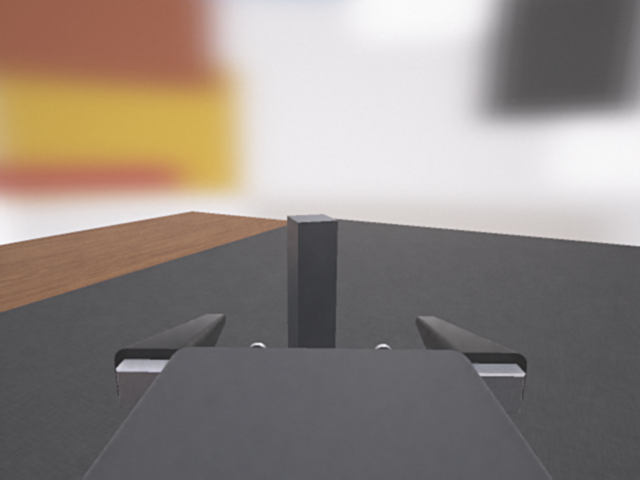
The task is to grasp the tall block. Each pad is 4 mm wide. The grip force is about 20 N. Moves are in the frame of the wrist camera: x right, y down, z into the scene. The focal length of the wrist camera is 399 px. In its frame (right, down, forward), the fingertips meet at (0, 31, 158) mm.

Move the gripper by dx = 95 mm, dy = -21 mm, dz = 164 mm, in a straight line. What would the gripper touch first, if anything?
Nothing

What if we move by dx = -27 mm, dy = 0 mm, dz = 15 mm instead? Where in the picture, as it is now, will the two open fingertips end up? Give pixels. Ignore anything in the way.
(171, 311) and (344, 313)

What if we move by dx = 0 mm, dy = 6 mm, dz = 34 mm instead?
(242, 317) and (398, 318)

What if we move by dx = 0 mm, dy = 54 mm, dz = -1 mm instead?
(225, 456) and (416, 458)

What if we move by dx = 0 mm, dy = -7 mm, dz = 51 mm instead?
(248, 285) and (392, 287)

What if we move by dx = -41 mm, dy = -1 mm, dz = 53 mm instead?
(171, 296) and (313, 298)

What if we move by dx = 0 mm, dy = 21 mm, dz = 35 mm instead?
(243, 347) and (398, 348)

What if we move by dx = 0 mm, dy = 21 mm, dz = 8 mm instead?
(230, 366) and (411, 368)
